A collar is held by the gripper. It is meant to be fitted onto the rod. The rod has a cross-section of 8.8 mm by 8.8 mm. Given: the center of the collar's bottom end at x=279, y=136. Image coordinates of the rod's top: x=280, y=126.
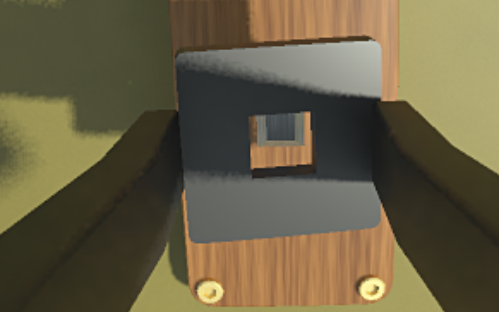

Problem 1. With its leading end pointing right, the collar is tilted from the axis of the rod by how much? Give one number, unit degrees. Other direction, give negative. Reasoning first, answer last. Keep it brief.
Leading end at x=279, y=136
10 mm back along its center line: x=287, y=155
If it were straight, that would be at x=278, y=155
The difference has a component of 8.8 px right
At about 6.17 px/mm, that's 8.8 / 6.17 = 1.4 mm
Its back end leans asin(1.4 / 10) = 8° that way, so its leading end points left
Final answer: -8

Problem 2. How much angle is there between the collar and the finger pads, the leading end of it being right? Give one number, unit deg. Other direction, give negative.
-7

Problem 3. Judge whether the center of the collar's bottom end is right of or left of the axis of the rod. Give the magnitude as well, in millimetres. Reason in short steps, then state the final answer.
Leading end at x=279, y=136, rod at x=280, y=126
Gap along the axis ≈ 6.9 mm
Pushed straight on, it lands at x=279, y=124
Its miss has a component of 0.7 px left
Scale that way ≈ 5.45 px/mm
Offset = 0.7 / 5.45 = 0.1 mm
Final answer: 0.1 mm left

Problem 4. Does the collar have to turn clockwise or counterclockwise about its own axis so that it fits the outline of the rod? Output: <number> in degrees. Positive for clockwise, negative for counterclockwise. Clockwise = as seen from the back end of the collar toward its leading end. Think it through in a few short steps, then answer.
Across its leading end, its midline runs from x=181, y=143 to x=374, y=129
Matched to the rod, that would run from x=181, y=142 to x=374, y=129
So it's rolled about 0°
Final answer: 0
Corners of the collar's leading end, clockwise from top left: x=174, y=47, x=374, y=34, x=373, y=216, x=188, y=232
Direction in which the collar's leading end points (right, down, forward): [-0.09, -0.25, 0.96]
